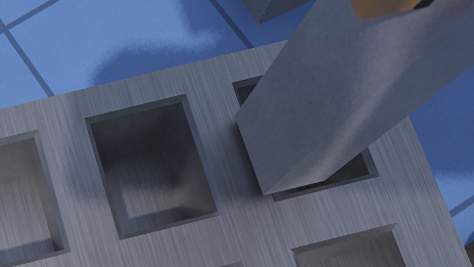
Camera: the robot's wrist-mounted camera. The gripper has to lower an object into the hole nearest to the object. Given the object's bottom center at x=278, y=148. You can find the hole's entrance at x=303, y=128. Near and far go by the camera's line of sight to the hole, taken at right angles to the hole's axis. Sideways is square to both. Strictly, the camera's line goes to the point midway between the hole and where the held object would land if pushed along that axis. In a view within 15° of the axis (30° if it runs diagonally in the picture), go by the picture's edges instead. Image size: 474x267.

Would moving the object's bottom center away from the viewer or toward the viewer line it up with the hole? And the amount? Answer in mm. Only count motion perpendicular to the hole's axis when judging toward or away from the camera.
8.1 mm away
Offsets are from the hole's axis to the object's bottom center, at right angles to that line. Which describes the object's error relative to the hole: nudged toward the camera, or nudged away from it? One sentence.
It's nudged toward the camera.
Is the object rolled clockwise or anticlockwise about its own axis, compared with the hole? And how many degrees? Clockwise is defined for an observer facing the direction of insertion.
0°
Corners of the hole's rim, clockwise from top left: x=238, y=86, x=329, y=64, x=372, y=172, x=277, y=195
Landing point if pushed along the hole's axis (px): x=275, y=151
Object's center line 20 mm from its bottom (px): x=323, y=101
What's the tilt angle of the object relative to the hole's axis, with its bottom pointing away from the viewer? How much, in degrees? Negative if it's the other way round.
-2
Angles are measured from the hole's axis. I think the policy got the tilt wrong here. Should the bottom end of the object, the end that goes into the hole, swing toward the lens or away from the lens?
away
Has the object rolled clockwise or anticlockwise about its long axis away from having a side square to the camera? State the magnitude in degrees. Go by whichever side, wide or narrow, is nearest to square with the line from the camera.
32° clockwise
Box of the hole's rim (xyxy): [238, 64, 372, 195]
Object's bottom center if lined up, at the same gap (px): x=307, y=124
